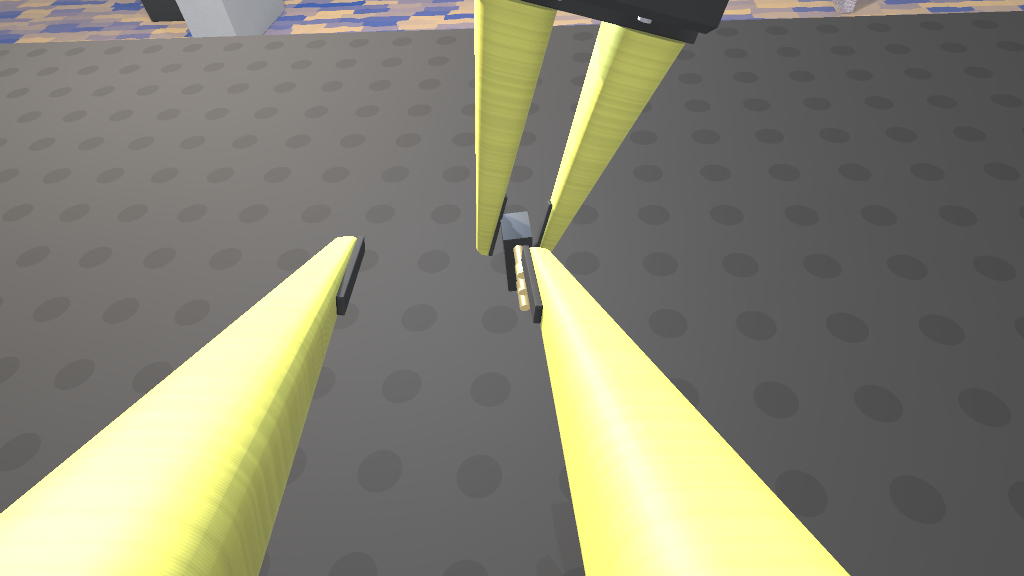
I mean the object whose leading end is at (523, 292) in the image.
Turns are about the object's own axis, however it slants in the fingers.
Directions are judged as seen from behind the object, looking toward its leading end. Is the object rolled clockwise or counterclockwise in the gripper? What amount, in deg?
Clockwise, 19°
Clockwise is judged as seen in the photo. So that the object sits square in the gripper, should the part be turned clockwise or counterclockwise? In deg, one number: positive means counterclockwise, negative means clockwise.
-19
